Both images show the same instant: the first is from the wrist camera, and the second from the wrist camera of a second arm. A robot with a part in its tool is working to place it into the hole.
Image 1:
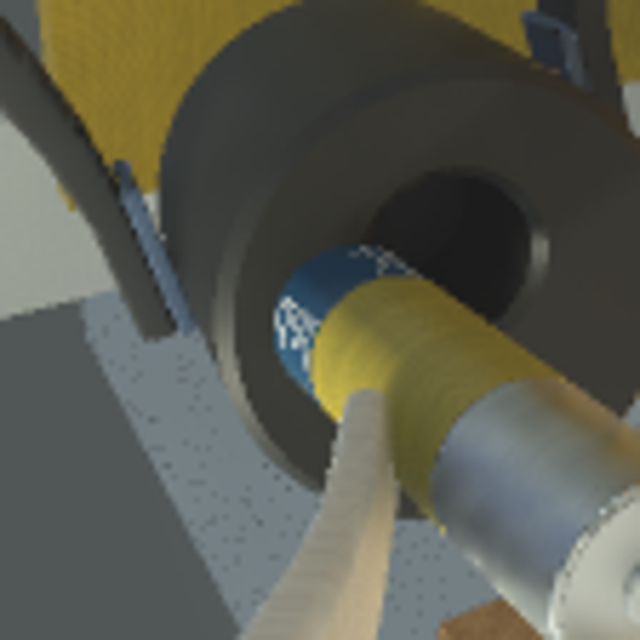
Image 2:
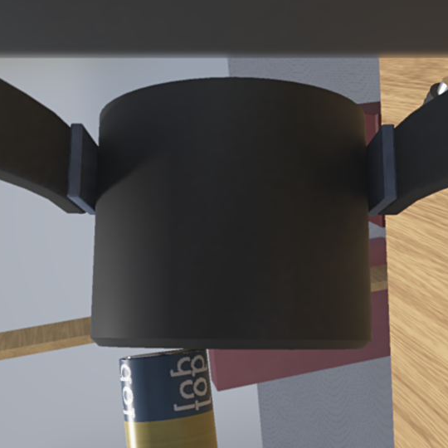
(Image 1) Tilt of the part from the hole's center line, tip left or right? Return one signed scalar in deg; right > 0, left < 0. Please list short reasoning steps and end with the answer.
Tip at [347, 318]
50 mm back along its center line: [559, 502]
If it were straight, that would be at [493, 527]
The difference has a component of 68.9 px right
At about 10.92 px/mm, that's 68.9 / 10.92 = 6.3 mm
Its tail end leans asin(6.3 / 50) = 7° that way, so its tip points left
So: -7
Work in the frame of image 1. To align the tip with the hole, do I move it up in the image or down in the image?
up
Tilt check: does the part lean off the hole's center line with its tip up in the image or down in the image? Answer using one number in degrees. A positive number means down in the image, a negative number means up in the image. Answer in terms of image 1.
1
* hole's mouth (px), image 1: [454, 264]
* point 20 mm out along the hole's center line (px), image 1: [513, 325]
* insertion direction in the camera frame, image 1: [-0.37, -0.38, 0.85]
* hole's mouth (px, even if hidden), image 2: [231, 347]
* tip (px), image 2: [162, 352]
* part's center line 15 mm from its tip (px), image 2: [170, 426]
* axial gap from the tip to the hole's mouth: 1.2 mm
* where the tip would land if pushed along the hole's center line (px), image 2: [162, 346]
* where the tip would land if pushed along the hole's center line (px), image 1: [344, 314]
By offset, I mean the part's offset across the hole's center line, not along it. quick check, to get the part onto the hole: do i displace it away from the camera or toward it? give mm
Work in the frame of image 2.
toward the camera, 1.5 mm
